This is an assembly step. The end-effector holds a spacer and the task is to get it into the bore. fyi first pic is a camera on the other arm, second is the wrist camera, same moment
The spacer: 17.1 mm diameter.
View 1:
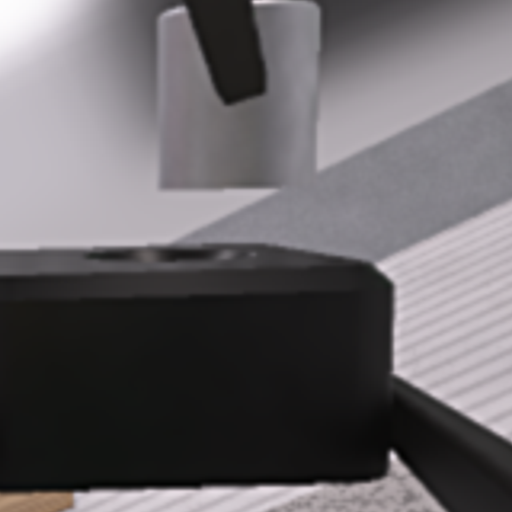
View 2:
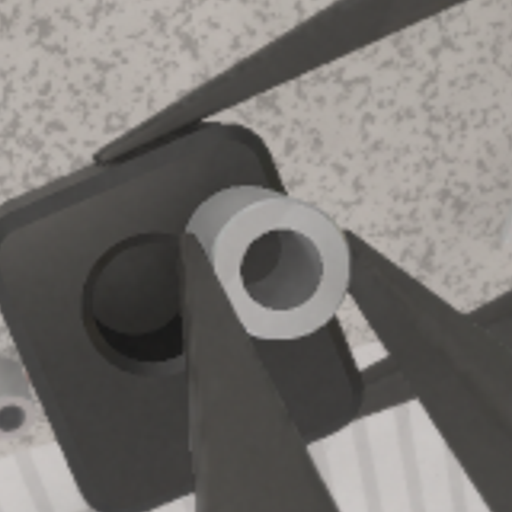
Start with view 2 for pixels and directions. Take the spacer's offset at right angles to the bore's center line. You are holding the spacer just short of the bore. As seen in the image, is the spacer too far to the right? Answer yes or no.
Yes
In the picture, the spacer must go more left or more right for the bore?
More left
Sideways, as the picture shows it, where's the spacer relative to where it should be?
Too far right
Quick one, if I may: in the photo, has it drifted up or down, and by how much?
Up, 9.3 mm
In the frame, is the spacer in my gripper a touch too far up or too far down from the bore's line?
up
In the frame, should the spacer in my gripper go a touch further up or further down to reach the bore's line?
down
